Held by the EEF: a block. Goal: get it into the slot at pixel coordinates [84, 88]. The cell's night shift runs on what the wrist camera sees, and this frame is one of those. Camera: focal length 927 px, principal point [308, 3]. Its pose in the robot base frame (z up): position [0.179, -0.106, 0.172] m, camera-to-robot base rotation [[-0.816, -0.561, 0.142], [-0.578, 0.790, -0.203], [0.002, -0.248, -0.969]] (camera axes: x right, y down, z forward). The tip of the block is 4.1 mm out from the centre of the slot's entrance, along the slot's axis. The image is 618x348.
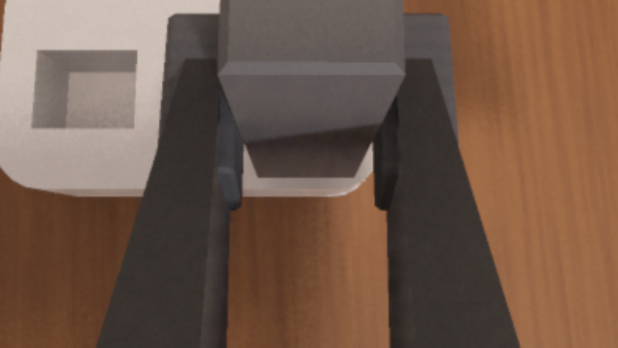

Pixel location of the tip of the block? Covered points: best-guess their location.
[306, 141]

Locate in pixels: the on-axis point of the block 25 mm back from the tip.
[307, 113]

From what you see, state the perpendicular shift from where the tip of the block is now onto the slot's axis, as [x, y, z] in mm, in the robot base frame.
[35.0, 13.6, 0.0]

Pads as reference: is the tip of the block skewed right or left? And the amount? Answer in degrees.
0°

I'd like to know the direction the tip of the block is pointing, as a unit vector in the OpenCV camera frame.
[-0.01, 0.29, 0.96]

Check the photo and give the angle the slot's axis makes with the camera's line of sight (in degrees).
16°

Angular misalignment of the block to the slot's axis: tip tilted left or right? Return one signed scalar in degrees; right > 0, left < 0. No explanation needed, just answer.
0

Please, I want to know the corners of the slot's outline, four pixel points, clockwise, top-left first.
[37, 49], [137, 49], [133, 128], [31, 128]

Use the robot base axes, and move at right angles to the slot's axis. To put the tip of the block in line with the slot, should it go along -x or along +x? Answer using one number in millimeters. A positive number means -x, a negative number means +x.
-35.0

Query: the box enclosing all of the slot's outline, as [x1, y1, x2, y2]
[31, 49, 137, 128]

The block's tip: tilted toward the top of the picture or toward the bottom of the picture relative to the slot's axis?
Down

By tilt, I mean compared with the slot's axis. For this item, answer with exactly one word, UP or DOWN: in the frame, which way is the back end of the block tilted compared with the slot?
UP

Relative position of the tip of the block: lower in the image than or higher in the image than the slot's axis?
Lower

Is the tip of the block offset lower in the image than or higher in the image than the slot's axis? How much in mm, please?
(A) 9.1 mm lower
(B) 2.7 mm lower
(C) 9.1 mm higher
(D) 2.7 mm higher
A

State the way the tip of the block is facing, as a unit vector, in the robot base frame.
[-0.02, 0.04, -1.00]
